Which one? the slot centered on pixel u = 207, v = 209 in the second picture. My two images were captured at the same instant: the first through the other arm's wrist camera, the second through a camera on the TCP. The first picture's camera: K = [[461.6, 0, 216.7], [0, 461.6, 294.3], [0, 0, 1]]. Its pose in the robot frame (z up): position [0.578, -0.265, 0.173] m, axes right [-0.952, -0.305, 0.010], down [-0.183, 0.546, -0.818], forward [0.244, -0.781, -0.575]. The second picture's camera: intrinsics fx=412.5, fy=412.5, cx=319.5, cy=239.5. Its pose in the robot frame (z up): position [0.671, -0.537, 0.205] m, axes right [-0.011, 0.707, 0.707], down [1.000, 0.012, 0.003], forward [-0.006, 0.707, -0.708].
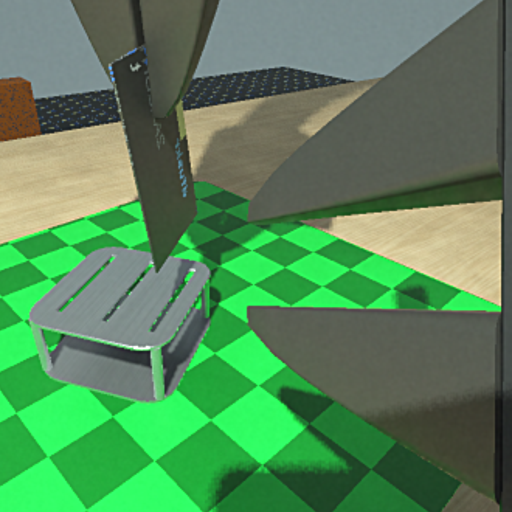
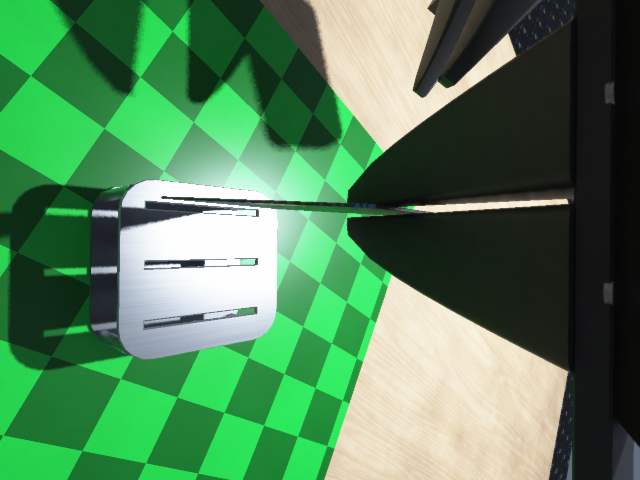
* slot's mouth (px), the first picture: (173, 297)
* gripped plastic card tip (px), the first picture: (178, 240)
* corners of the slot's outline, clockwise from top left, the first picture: (190, 269), (194, 270), (153, 331), (148, 330)
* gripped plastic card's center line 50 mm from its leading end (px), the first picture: (160, 140)
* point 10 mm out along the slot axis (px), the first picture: (172, 280)
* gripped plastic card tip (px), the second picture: (225, 203)
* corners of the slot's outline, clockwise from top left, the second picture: (146, 201), (257, 210), (257, 215), (146, 208)
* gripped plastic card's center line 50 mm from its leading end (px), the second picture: (324, 208)
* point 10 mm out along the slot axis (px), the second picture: (219, 208)
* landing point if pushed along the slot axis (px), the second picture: (190, 207)
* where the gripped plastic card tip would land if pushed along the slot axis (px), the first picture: (180, 288)
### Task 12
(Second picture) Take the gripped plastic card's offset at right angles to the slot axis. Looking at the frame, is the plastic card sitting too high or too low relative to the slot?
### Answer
Too high
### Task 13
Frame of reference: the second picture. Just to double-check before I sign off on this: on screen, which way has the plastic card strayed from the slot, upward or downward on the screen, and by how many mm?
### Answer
Upward, 1.9 mm
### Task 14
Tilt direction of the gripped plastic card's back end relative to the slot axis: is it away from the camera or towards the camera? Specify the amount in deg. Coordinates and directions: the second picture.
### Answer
away, 4.8°
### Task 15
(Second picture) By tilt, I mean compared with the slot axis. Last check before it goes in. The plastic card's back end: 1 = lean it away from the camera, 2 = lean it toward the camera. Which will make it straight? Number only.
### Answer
2
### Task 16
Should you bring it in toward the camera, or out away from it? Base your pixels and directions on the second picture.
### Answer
Out away from it
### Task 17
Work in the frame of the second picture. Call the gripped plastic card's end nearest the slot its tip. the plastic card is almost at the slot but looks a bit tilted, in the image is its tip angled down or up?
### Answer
its tip is angled up.
